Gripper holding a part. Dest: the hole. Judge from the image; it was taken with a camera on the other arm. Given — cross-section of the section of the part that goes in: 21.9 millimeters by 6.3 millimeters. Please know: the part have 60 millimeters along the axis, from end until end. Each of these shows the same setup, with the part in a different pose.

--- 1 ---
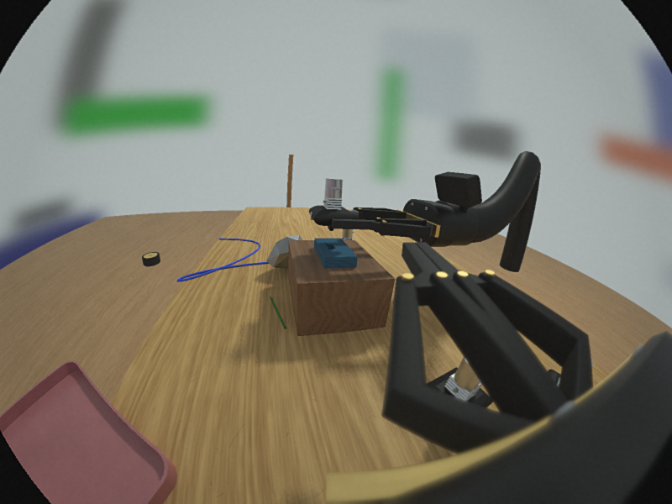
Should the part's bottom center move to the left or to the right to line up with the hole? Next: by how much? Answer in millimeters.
1 mm right
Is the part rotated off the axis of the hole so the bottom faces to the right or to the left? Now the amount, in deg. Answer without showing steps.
0°
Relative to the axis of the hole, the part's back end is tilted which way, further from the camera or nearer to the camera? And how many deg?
0°
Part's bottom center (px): (330, 229)
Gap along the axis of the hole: 22 mm

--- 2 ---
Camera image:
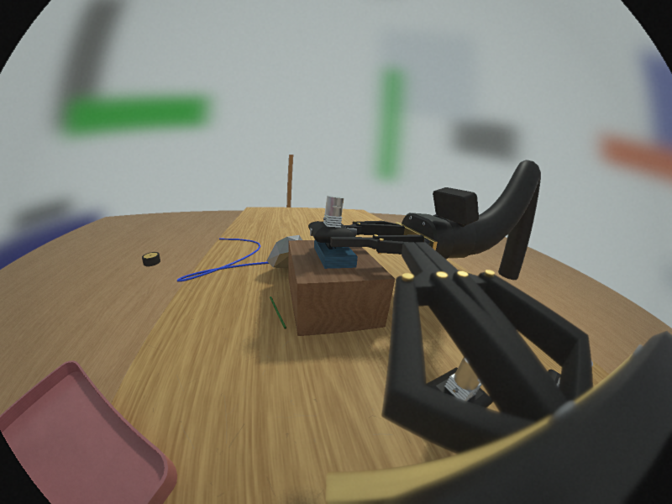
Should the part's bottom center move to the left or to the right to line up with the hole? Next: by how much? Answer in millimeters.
2 mm right
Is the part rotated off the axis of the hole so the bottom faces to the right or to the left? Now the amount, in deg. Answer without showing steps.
3° left
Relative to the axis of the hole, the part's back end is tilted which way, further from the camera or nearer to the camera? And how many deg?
1° further
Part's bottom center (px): (329, 245)
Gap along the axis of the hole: 1 mm
